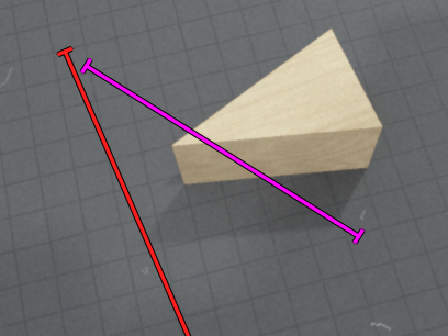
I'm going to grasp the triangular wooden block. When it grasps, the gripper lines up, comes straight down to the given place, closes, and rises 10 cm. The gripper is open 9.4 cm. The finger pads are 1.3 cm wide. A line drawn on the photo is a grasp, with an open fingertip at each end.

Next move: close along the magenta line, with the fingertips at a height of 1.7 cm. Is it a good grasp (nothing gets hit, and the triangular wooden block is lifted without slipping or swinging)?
Yes
